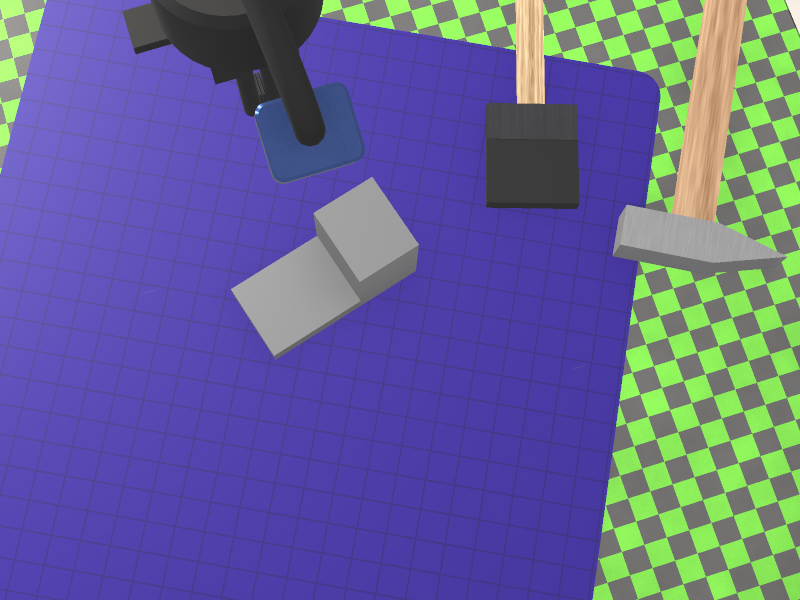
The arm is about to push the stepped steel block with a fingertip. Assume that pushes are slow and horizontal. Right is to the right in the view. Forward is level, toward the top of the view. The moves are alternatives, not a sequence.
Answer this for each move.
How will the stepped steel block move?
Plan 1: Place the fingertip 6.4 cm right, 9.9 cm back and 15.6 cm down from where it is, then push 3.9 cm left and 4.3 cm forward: It slides, and turns clockwise by about 25° (seen from above).
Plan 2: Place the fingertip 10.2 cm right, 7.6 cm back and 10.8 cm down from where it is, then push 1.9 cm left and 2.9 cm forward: It slides, and turns counterclockwise by about 10° (seen from above).
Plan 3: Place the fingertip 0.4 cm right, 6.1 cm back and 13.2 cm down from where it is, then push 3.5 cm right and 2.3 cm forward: It slides, and turns clockwise by about 15° (seen from above).
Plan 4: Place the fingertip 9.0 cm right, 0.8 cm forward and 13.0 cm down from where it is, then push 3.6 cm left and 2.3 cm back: It slides, and turns counterclockwise by about 15° (seen from above).
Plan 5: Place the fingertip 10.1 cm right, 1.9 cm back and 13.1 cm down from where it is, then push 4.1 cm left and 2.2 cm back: It slides along with almost no turn.
